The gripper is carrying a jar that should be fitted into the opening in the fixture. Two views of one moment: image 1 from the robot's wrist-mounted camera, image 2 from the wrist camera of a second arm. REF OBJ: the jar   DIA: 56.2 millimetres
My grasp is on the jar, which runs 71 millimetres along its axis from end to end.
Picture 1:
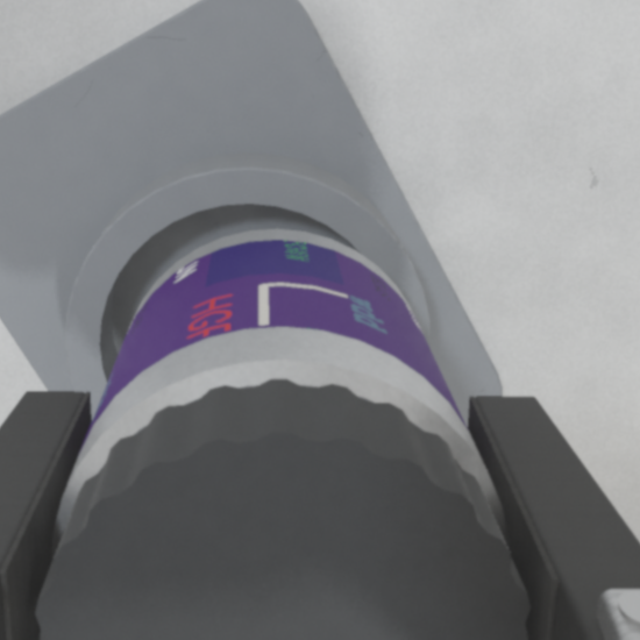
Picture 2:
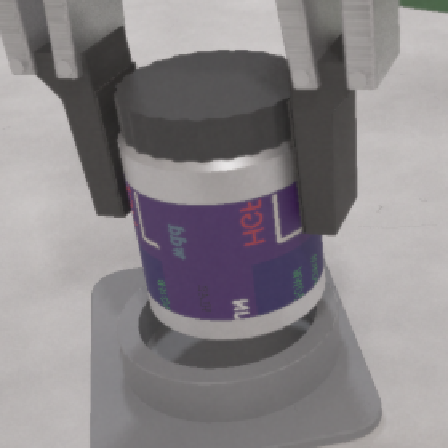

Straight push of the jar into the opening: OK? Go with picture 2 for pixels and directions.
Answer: Not yet. Move the jar 4 mm left and 3 mm away from the camera. Then guide it straight in.
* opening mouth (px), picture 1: (247, 347)
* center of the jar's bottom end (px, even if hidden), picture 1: (274, 370)
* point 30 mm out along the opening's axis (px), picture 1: (244, 421)
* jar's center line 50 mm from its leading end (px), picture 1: (279, 535)
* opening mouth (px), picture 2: (228, 311)
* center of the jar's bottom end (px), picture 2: (238, 291)
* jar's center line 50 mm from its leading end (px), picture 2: (219, 150)
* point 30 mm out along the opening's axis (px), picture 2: (216, 233)
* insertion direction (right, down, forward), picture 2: [0.04, 0.84, 0.54]
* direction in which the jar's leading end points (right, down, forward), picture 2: [0.04, 0.84, 0.54]
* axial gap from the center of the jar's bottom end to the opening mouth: 9 mm
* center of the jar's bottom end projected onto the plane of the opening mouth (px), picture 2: (241, 314)
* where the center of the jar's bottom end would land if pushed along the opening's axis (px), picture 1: (273, 349)
